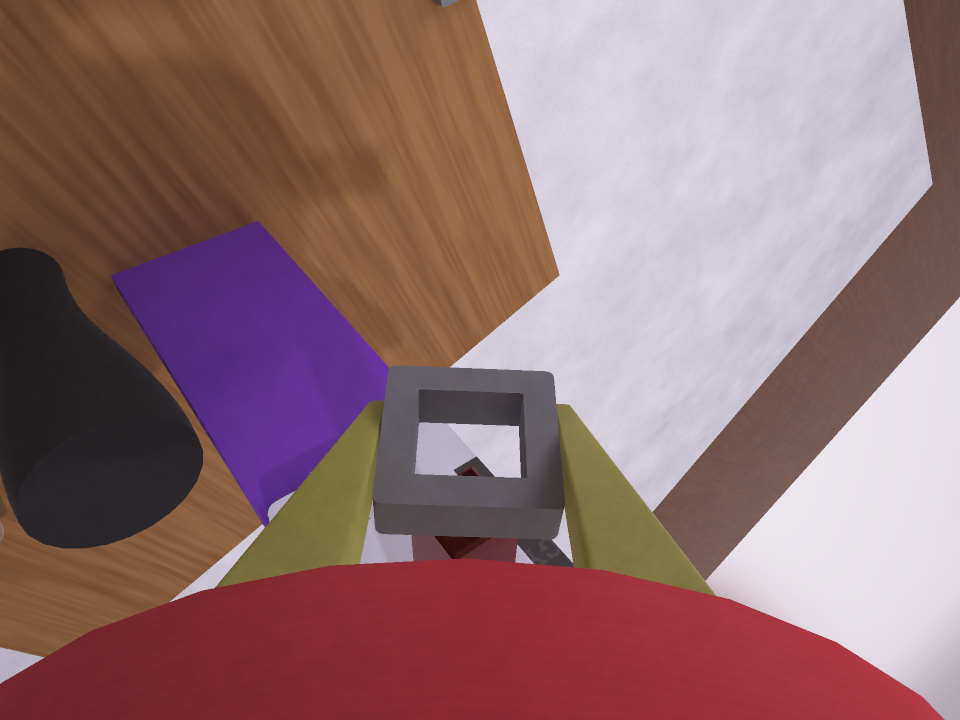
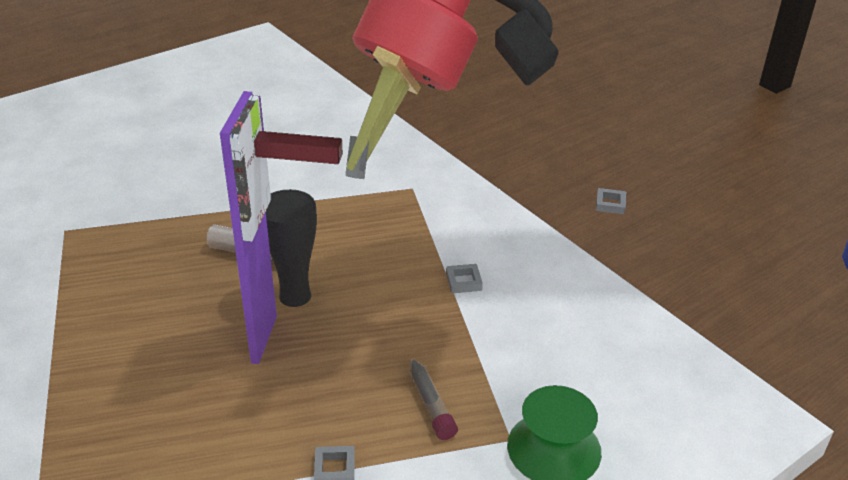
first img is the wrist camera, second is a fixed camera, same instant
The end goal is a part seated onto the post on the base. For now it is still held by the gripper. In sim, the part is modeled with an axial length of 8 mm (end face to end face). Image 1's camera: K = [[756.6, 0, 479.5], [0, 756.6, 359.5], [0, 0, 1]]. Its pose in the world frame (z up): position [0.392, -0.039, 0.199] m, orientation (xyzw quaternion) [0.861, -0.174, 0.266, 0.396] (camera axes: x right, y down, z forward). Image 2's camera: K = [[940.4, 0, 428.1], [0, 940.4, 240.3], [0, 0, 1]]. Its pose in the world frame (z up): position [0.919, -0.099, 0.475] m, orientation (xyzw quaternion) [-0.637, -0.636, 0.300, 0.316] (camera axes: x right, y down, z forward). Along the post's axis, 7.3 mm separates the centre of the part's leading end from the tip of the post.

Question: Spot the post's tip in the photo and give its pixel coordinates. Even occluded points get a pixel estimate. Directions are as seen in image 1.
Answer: x=464, y=508

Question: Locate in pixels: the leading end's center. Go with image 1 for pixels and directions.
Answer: x=468, y=464

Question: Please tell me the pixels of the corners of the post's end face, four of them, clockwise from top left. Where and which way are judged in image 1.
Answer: x=415, y=502, x=471, y=468, x=513, y=515, x=455, y=553

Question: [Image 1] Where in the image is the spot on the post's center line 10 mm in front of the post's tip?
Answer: x=464, y=470

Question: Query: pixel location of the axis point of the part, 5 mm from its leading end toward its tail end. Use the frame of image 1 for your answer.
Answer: x=469, y=442

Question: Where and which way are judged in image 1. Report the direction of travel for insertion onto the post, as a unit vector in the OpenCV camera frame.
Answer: [-0.02, 0.69, 0.72]

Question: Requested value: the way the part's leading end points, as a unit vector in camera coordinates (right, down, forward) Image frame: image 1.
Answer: [-0.05, 0.71, 0.70]

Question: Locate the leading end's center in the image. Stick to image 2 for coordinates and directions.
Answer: x=351, y=157

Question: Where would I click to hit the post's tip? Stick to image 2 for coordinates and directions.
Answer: x=340, y=151

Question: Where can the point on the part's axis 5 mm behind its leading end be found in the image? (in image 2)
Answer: x=359, y=158

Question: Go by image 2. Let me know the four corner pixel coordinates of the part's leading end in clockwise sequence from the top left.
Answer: x=349, y=135, x=357, y=139, x=353, y=178, x=345, y=176

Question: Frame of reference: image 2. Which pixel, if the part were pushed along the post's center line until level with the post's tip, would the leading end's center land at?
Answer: x=340, y=156

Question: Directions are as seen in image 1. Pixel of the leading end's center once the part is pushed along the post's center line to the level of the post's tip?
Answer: x=467, y=491

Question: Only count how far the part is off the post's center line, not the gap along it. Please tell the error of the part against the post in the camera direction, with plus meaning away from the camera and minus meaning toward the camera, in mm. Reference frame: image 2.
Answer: -0.7 mm

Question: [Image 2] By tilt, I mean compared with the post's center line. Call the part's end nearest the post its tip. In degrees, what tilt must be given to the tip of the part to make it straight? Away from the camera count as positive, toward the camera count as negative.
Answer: -2°

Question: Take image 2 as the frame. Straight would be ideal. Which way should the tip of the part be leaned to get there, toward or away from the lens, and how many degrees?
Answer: Toward the lens, 2°

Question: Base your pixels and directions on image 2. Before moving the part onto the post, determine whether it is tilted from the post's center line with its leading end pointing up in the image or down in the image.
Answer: up

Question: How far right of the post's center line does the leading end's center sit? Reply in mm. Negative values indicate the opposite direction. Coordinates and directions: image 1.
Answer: 0.5

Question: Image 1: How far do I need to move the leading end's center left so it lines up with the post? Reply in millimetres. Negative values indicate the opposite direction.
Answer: 0.5
